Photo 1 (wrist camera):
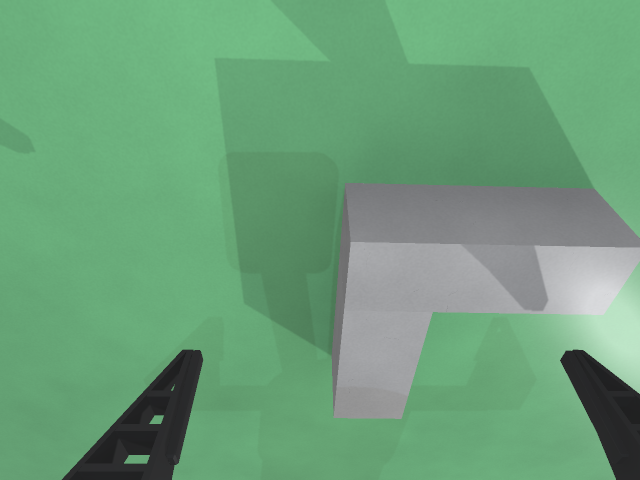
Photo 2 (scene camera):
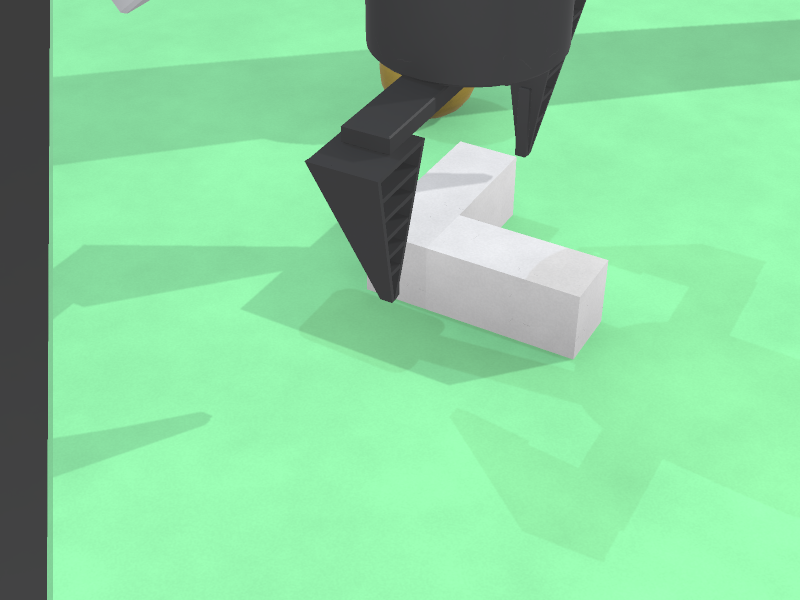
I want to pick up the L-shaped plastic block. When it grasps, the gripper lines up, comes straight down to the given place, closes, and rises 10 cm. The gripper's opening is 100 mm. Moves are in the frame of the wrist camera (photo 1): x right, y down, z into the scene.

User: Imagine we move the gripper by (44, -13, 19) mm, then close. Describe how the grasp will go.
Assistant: A finger hits the L-shaped plastic block on the way in.

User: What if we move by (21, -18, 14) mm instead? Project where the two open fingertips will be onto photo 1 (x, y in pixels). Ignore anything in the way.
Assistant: (282, 283) and (603, 284)
